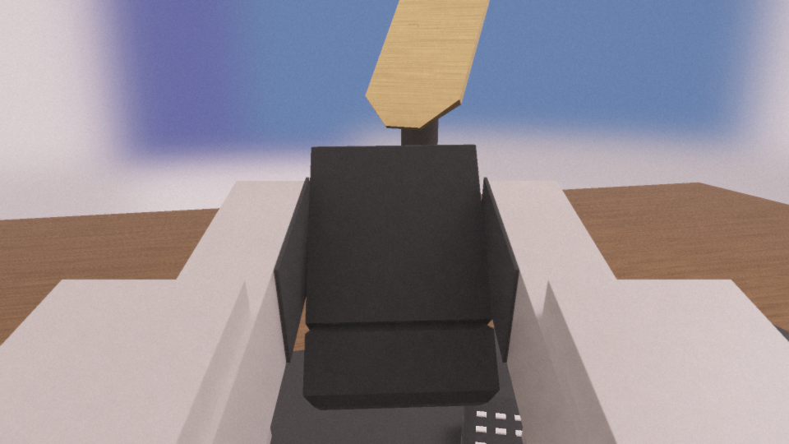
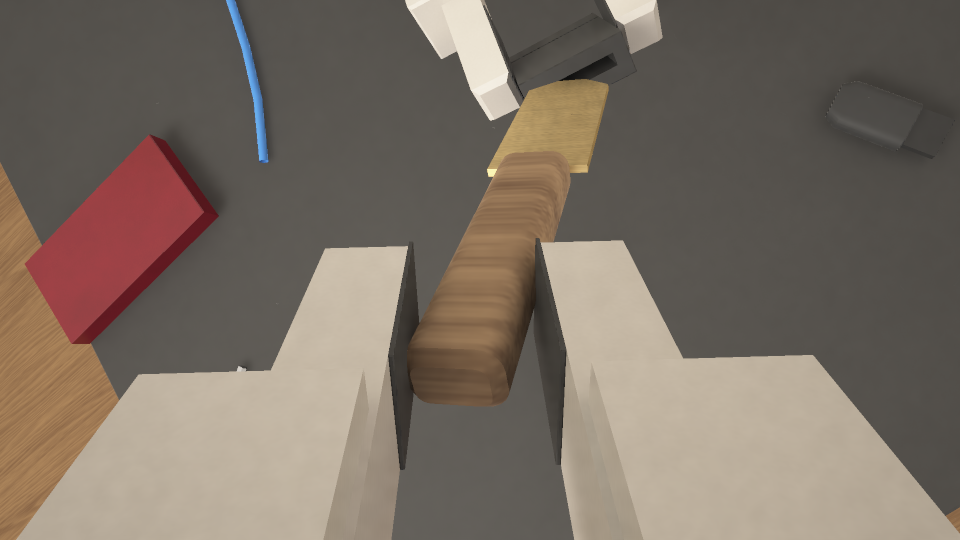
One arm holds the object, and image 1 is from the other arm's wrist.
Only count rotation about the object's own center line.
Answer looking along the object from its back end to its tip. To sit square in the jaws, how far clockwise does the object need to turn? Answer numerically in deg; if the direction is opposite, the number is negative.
9

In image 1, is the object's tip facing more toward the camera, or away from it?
toward

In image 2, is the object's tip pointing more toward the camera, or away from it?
away
